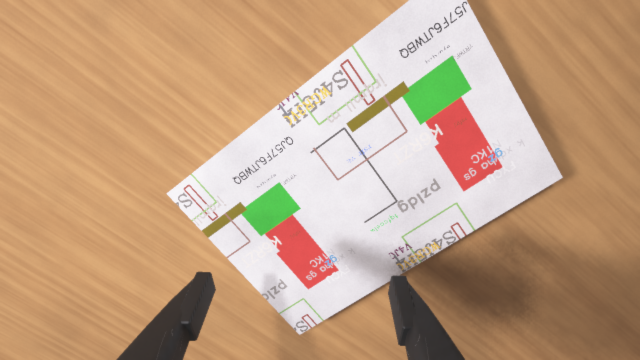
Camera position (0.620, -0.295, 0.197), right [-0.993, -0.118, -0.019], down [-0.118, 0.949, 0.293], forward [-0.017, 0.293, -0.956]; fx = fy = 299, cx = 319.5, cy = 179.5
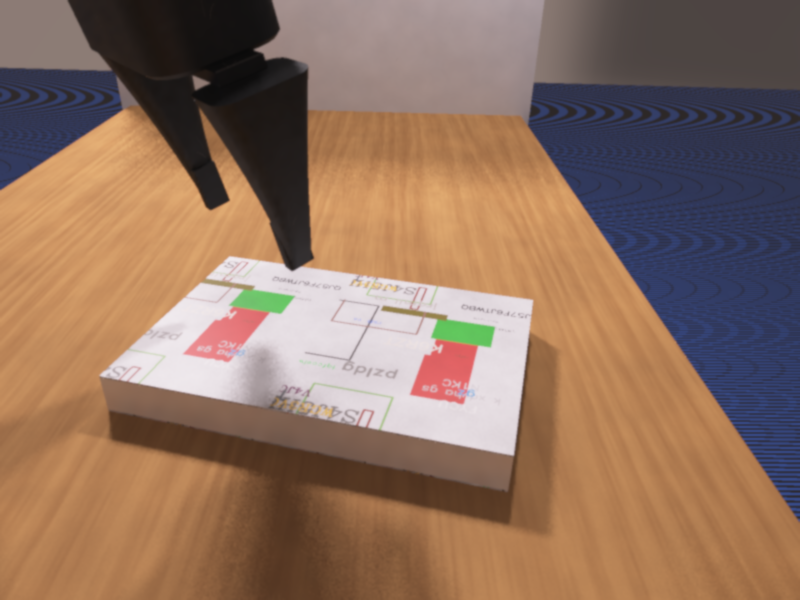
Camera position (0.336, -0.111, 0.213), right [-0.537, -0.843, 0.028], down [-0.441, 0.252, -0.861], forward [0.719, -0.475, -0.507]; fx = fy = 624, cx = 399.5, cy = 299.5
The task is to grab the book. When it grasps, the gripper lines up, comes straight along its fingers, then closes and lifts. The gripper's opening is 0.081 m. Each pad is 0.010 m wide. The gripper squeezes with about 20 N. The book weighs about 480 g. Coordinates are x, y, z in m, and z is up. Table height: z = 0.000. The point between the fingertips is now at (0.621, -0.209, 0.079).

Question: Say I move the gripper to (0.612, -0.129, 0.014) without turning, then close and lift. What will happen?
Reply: It slips out as the fingers close.
